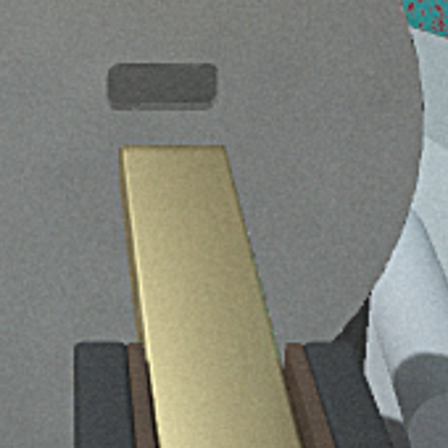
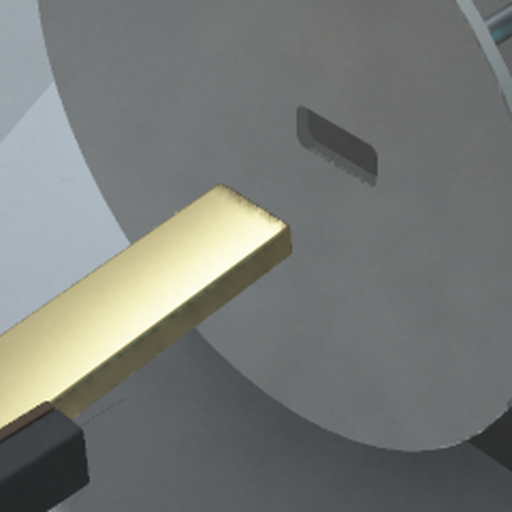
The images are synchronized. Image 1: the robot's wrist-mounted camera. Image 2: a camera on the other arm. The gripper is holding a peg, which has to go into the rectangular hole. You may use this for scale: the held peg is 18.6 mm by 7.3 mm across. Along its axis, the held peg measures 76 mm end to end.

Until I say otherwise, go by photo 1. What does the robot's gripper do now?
Swing the peg's rear end 4 deg toward the viewer, pivoting on its tip. Move the peg 1 mm to the right and 5 mm toward the viewer. Then slide it straight in.
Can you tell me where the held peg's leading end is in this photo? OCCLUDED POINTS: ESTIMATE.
(171, 159)
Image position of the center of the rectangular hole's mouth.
(162, 87)
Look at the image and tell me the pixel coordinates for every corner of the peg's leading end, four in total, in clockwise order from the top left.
(124, 147), (218, 146), (217, 171), (124, 172)
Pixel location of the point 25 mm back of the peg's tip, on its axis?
(186, 242)
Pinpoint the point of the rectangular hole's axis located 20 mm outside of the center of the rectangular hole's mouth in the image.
(171, 134)
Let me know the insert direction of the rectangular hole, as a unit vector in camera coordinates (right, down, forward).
[0.00, -0.32, 0.95]
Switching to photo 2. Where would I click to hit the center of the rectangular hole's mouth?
(336, 146)
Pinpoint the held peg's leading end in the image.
(259, 215)
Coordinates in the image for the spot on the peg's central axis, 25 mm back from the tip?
(157, 288)
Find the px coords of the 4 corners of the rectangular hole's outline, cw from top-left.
(296, 101), (378, 149), (376, 191), (297, 143)
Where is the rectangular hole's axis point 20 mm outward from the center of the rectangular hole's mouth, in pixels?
(259, 194)
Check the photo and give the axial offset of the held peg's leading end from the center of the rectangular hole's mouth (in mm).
20
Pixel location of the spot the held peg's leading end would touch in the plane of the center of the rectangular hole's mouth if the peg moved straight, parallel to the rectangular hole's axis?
(336, 166)
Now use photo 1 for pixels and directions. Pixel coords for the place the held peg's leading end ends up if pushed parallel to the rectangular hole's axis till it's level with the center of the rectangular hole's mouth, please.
(162, 110)
